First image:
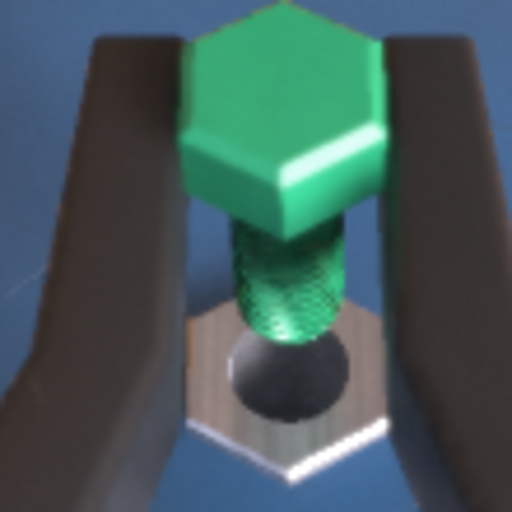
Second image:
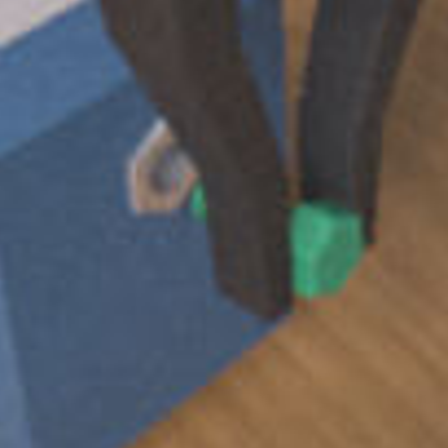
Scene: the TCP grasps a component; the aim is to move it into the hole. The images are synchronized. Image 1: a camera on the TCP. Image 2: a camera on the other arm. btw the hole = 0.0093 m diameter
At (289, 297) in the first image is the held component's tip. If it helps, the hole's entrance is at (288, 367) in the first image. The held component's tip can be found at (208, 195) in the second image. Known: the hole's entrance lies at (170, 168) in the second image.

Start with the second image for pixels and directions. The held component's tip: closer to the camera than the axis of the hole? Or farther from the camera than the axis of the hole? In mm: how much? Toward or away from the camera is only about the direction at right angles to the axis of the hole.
Farther, 1 mm
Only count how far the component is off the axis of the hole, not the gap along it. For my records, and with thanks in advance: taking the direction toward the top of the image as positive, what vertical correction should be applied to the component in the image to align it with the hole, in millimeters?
+1 mm
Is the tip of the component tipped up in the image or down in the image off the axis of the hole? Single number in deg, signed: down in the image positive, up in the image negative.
3
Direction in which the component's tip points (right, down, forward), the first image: [0.02, 0.62, 0.78]
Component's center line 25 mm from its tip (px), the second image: (330, 255)
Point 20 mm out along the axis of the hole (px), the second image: (263, 220)
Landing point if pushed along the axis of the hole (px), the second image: (171, 174)
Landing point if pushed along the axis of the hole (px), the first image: (289, 355)
